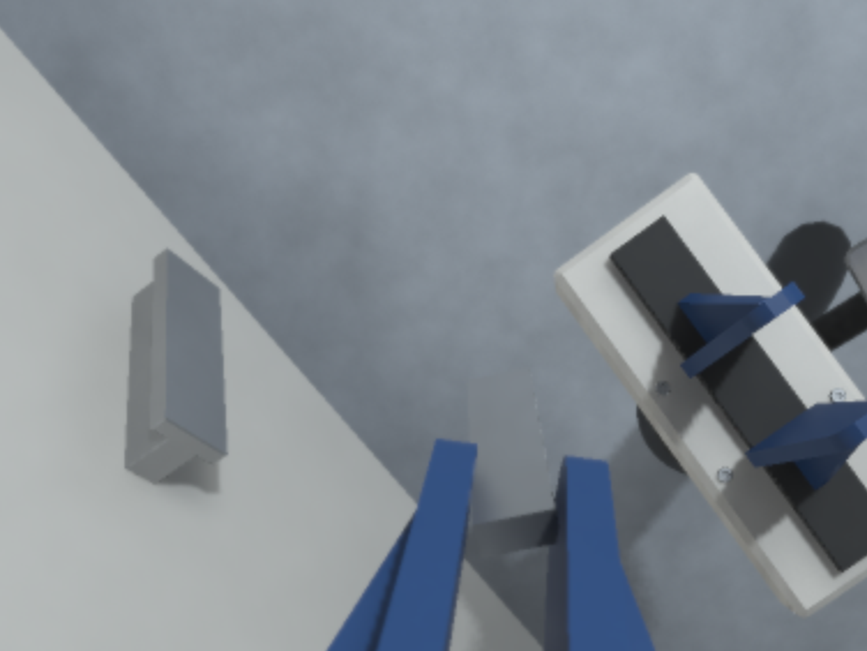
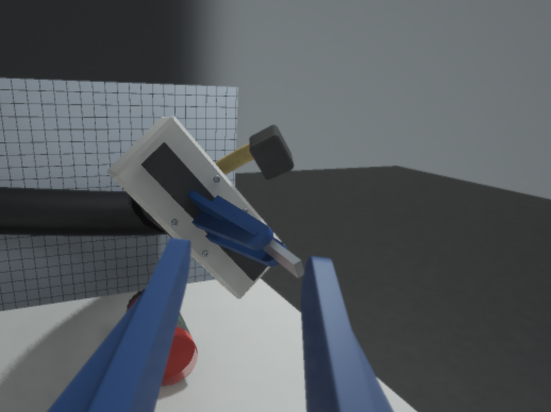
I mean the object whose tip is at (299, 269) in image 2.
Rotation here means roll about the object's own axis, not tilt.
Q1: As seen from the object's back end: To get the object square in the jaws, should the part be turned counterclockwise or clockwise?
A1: clockwise

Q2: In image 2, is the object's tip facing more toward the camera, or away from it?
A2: toward

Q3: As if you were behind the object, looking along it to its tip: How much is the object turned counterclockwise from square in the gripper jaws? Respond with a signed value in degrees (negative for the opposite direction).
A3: 19

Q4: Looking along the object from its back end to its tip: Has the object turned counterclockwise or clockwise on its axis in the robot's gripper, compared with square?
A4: counterclockwise
